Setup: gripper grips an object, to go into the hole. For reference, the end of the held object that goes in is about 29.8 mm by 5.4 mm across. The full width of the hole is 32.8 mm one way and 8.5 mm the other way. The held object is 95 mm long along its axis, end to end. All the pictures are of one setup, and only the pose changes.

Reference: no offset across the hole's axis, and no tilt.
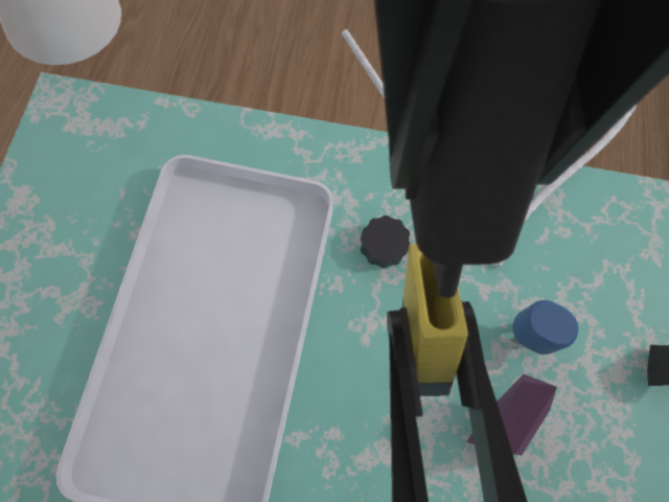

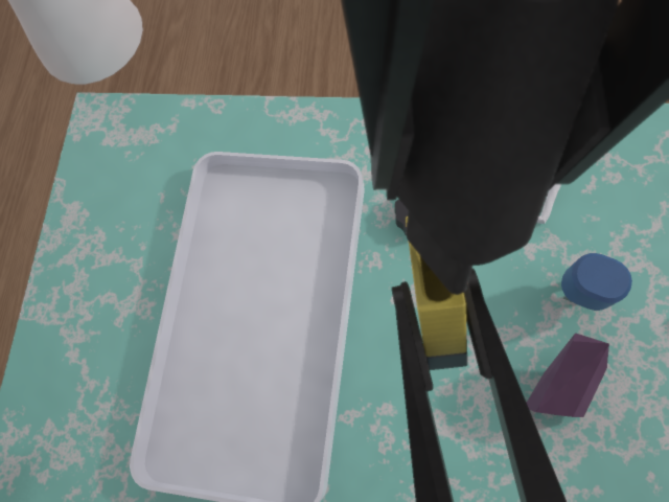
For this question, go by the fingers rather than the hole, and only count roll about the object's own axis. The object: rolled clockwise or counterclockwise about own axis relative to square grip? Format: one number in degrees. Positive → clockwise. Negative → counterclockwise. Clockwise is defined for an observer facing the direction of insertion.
-26

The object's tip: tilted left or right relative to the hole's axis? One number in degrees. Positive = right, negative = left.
-10

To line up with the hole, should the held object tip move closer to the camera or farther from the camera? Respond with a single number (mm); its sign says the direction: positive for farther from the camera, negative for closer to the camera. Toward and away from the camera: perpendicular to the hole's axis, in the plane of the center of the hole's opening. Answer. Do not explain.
3.7

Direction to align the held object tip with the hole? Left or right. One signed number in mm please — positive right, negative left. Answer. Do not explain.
-0.3

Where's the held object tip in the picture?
(434, 262)

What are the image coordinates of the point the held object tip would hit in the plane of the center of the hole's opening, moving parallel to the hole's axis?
(435, 266)

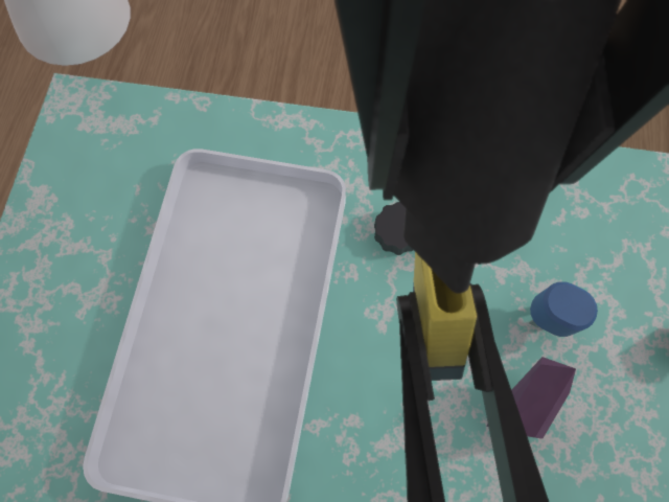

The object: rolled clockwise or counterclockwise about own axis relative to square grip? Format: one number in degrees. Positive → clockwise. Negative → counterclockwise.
-31

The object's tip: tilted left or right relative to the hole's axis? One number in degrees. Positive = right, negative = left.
-3

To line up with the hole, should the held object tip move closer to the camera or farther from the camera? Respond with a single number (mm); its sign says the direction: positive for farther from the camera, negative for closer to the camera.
4.4

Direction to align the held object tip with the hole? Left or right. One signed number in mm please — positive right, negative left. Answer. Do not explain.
3.6

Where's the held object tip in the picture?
(434, 262)

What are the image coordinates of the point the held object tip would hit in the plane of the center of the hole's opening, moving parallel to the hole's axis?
(432, 279)

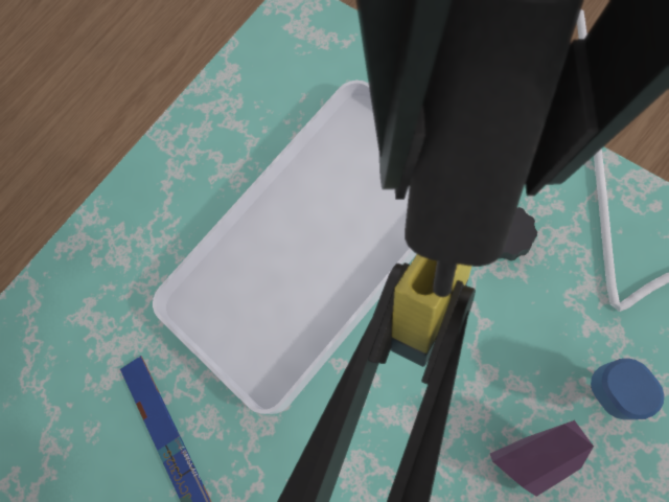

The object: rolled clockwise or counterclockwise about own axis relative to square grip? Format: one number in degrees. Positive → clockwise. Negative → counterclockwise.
15

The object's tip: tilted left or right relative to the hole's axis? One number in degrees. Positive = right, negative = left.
0

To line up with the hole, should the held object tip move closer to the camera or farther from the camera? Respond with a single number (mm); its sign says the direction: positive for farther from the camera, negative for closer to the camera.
6.9

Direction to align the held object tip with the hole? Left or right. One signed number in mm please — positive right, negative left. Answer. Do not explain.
-2.1

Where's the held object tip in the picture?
(446, 261)

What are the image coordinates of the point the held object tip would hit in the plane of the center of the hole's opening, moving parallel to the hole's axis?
(443, 273)

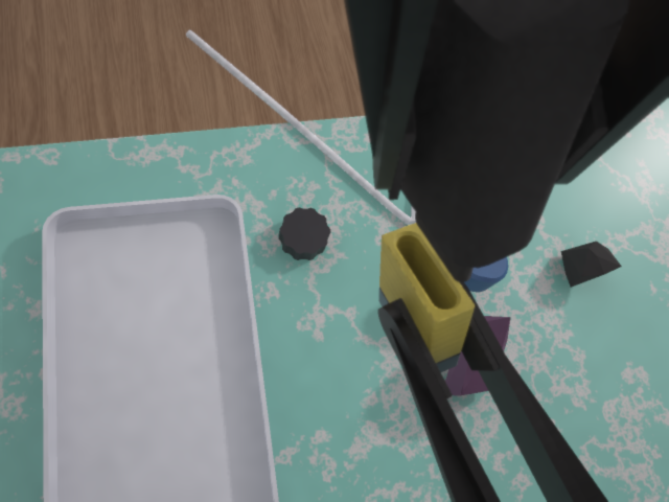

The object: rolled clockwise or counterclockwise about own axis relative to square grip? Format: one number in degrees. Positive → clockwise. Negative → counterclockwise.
-23

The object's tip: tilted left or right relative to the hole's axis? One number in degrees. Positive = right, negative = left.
0

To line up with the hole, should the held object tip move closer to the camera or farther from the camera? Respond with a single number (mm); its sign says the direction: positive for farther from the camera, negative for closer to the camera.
-3.1

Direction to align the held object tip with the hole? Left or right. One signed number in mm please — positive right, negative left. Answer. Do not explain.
-3.9

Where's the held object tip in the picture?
(441, 247)

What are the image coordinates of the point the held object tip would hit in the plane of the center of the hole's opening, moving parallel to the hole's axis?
(438, 263)

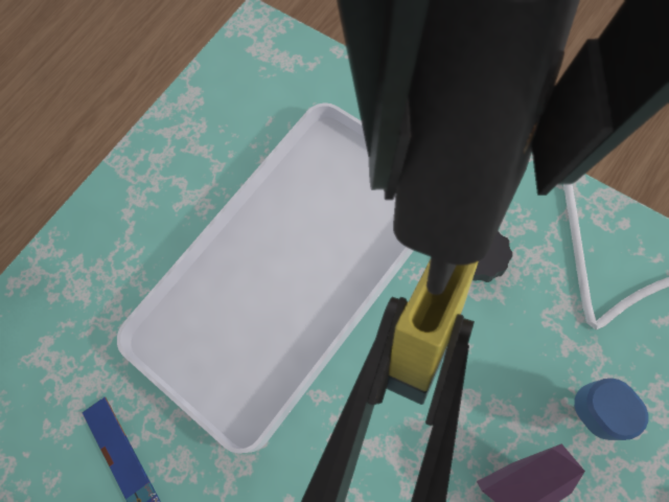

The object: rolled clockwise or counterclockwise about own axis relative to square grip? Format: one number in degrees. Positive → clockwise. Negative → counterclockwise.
29

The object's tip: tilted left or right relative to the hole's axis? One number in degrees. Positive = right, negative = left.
2

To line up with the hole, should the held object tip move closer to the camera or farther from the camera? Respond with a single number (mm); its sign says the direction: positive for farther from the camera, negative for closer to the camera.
-6.6

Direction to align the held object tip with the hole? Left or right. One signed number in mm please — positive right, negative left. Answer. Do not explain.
-0.6

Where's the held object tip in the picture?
(448, 261)

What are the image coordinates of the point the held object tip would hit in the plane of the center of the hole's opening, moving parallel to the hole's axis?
(445, 274)
